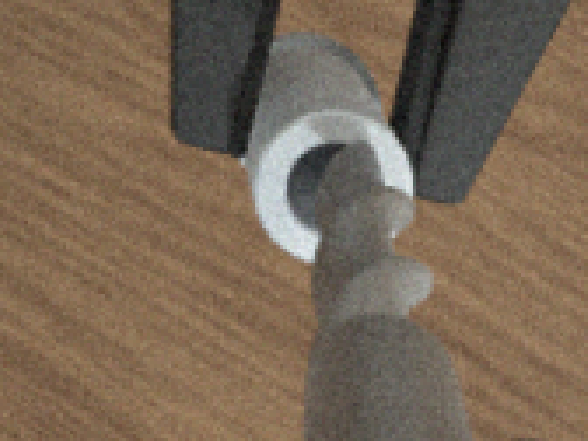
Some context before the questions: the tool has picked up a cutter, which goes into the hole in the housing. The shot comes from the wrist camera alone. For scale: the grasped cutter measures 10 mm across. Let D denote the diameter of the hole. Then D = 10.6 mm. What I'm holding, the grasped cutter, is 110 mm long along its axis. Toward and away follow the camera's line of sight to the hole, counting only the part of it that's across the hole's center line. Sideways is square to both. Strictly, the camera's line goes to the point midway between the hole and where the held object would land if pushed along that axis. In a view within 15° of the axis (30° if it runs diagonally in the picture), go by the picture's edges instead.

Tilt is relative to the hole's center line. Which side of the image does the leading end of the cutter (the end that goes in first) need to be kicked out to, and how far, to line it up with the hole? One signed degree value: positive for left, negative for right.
5°
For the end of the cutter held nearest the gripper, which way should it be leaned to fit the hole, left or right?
right
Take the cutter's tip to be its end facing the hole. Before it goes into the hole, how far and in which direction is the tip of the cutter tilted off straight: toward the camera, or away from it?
10° away from the camera
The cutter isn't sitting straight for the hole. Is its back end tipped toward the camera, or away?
Toward
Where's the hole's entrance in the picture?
(333, 189)
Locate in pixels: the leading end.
(362, 183)
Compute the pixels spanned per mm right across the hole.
9.0
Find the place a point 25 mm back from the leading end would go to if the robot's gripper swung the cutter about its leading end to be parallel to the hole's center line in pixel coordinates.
(407, 278)
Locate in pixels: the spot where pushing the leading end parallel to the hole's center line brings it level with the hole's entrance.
(359, 177)
